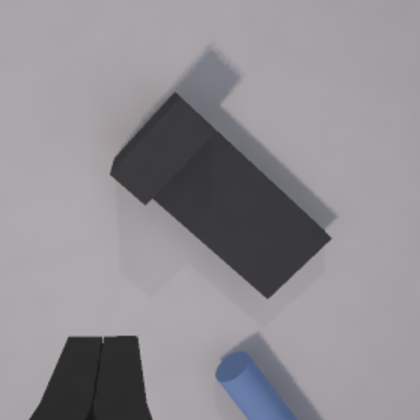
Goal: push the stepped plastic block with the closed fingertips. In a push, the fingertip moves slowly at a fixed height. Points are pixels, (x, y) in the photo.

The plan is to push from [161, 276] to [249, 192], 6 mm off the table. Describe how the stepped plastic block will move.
It slides, and turns counterclockwise by about 45° (seen from above).
